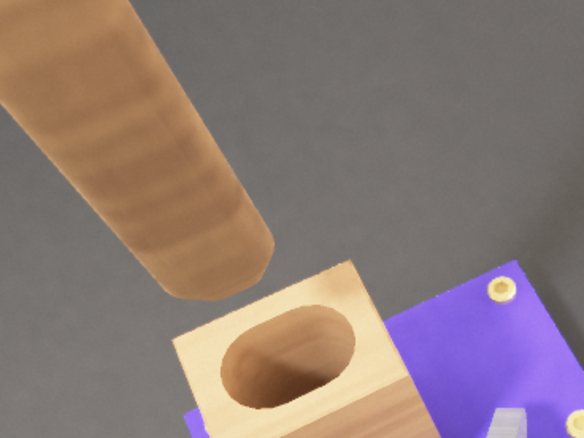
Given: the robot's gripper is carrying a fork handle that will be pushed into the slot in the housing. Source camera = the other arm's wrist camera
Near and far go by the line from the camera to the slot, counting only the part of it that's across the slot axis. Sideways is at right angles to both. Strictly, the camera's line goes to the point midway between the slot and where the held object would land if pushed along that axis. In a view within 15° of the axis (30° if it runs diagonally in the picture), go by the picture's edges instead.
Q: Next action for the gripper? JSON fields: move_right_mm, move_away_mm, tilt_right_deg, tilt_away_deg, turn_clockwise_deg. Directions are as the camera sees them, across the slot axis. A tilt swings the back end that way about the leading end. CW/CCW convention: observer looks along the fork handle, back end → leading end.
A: {"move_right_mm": 0.0, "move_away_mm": 0.0, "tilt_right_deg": 0, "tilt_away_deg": 0, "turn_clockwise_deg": 0}
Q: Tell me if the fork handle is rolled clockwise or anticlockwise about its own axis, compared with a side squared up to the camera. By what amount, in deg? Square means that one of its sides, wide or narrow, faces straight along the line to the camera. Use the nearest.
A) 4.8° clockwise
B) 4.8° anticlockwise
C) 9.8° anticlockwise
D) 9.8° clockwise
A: D
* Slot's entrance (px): [288, 355]
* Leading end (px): [230, 277]
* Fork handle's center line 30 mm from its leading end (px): [98, 97]
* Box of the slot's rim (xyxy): [220, 305, 355, 408]
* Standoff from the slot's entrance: 20.2 mm
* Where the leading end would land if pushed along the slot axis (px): [288, 355]
